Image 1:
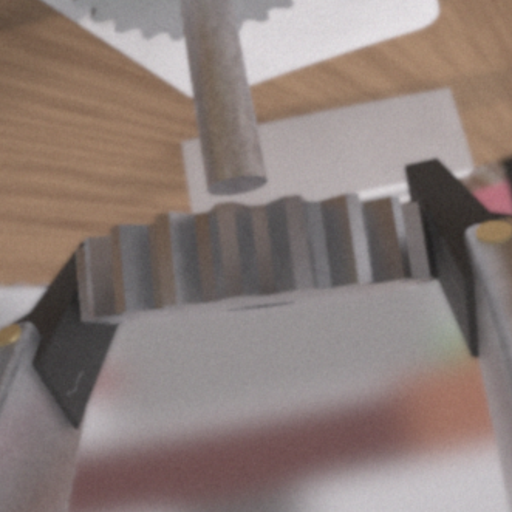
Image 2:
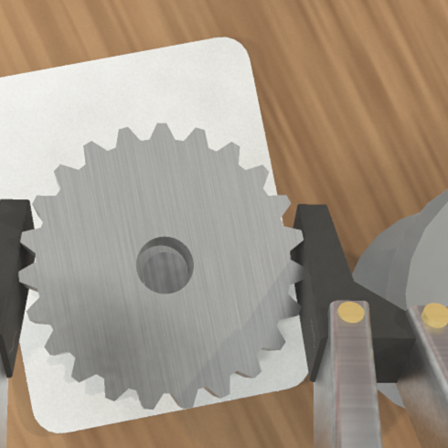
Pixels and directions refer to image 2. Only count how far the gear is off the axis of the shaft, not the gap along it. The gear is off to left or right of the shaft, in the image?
Left

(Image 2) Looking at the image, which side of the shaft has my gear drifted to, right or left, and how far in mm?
Left, 0.9 mm

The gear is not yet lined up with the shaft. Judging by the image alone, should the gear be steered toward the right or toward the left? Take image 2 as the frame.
Toward the right

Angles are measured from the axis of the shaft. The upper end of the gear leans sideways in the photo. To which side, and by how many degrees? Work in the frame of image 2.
Right, 4°

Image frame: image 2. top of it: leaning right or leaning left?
right

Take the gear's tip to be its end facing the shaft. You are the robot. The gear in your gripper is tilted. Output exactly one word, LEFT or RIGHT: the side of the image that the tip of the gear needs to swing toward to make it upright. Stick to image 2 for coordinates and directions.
RIGHT

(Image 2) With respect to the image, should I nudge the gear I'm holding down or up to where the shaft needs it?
up

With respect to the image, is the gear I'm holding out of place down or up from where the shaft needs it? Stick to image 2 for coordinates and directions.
down

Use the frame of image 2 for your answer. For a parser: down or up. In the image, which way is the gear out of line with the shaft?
down
